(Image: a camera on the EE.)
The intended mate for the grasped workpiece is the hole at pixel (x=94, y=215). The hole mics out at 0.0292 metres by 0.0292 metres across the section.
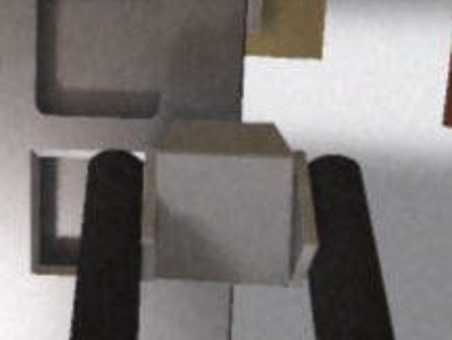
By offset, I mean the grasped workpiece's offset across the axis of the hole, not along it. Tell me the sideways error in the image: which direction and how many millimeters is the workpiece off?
Right, 31.4 mm
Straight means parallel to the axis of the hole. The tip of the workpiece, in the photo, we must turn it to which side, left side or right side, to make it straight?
left
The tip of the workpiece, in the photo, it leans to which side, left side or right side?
right
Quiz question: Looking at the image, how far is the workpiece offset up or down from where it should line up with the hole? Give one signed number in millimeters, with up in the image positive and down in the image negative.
+13.7 mm
